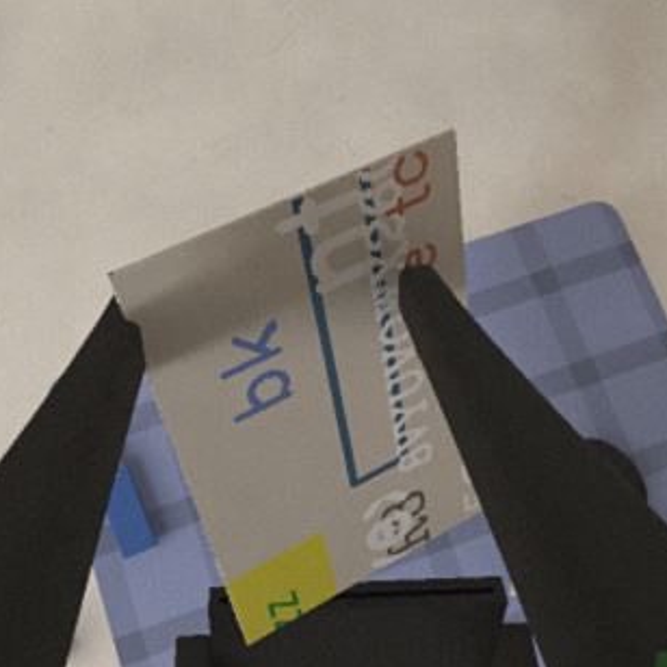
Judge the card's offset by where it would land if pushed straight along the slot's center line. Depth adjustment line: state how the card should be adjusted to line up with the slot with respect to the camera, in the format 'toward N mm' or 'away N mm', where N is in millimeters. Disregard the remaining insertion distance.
toward 1.8 mm

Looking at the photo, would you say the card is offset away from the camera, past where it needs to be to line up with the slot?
Yes

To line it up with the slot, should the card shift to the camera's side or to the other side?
the camera's side

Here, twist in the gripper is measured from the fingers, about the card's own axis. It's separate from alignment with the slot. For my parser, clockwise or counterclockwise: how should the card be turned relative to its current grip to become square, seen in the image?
clockwise

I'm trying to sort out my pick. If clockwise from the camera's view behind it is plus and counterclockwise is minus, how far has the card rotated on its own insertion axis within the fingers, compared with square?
-25°

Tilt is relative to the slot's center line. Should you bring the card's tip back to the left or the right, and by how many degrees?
The left, 10°

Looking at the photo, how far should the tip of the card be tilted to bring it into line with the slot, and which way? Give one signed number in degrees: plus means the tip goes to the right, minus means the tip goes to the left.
-10°

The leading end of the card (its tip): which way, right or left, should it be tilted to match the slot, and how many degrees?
Left, 10°

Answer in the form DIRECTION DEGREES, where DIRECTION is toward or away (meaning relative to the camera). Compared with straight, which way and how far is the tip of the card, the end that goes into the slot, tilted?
away 2

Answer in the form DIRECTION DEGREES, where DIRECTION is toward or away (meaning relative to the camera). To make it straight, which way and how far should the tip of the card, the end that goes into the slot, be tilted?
toward 2

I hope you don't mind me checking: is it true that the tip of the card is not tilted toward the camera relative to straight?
Yes

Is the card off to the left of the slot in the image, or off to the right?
It's off to the right.

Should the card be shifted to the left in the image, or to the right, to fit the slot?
It should be shifted to the left.

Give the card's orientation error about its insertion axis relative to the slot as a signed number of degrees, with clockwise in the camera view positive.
-25°

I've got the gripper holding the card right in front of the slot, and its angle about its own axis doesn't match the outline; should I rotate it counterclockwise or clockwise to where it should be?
Rotate it 25° clockwise.
